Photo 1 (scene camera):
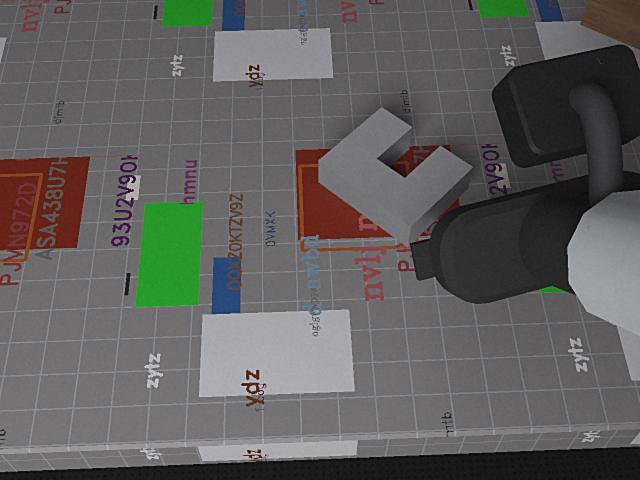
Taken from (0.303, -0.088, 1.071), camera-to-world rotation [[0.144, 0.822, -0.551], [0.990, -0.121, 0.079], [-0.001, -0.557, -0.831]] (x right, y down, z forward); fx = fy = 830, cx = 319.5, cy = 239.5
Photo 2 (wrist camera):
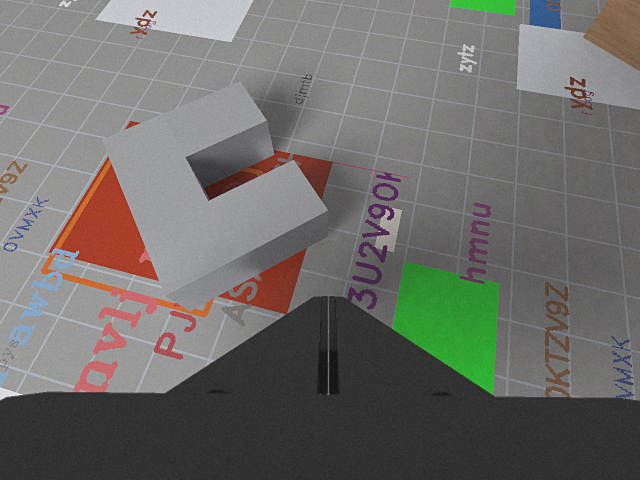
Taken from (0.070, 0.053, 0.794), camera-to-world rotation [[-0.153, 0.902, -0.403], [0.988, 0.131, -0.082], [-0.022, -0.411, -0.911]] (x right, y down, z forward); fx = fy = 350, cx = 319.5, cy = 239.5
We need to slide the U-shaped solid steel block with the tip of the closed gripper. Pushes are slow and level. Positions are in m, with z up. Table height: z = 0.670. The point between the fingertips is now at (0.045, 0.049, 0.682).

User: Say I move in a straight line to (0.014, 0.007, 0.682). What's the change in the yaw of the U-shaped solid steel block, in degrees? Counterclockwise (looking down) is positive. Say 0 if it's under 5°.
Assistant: 0

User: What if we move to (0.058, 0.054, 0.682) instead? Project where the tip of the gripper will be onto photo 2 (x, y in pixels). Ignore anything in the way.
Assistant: (339, 358)
